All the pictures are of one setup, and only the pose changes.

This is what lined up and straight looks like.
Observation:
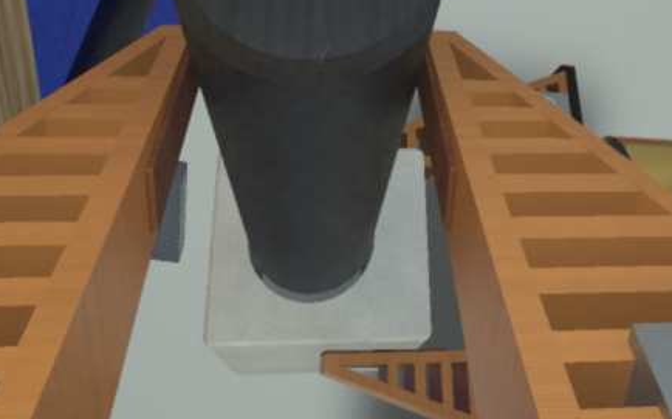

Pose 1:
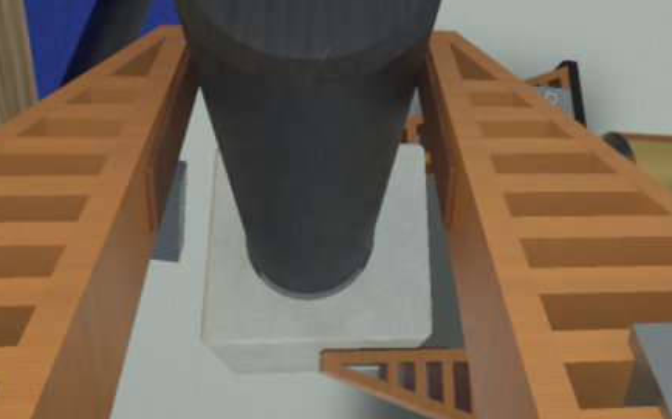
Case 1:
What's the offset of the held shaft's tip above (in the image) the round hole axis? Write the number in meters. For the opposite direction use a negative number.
0.0000

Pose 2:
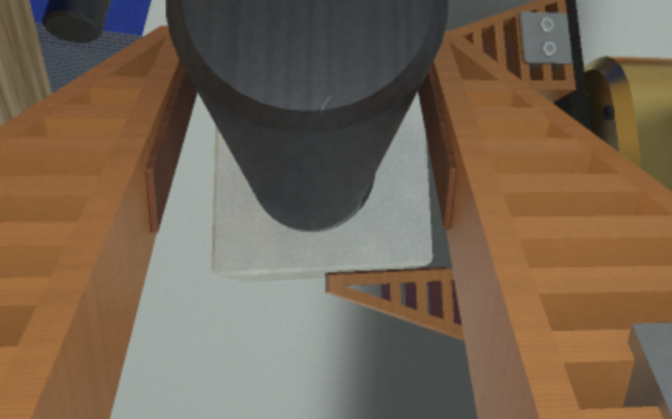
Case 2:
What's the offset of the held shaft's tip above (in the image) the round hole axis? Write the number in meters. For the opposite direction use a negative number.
-0.0006

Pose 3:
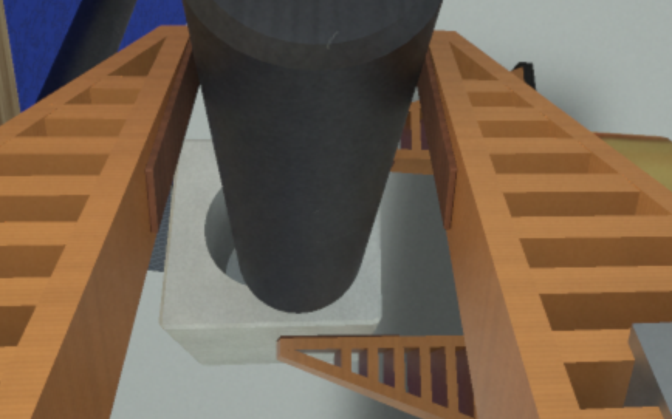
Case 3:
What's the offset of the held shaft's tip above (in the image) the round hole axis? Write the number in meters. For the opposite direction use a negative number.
-0.0096

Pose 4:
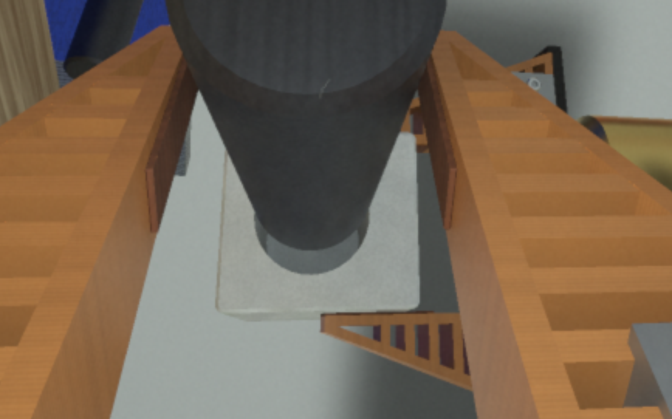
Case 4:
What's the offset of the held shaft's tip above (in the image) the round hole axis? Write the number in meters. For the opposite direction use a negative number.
0.0030

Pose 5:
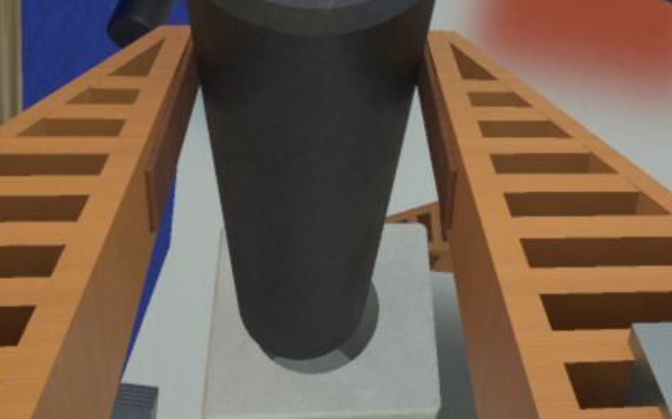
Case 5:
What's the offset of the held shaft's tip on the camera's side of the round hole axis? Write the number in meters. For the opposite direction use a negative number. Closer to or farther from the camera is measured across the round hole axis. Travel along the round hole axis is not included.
0.0015

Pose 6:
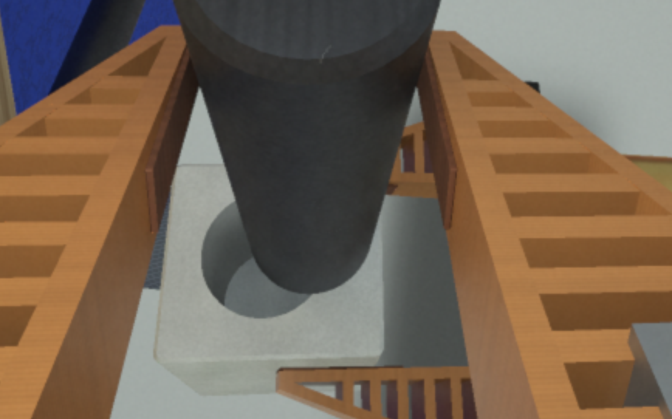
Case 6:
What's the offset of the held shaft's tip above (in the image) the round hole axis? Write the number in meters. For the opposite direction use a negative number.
0.0034

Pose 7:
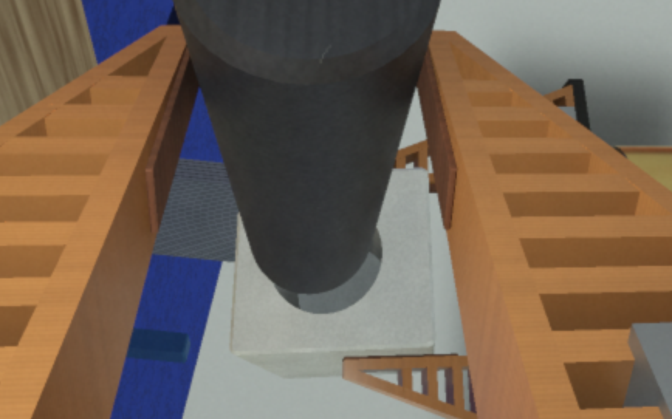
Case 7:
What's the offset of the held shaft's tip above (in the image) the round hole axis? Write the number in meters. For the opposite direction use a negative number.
-0.0004
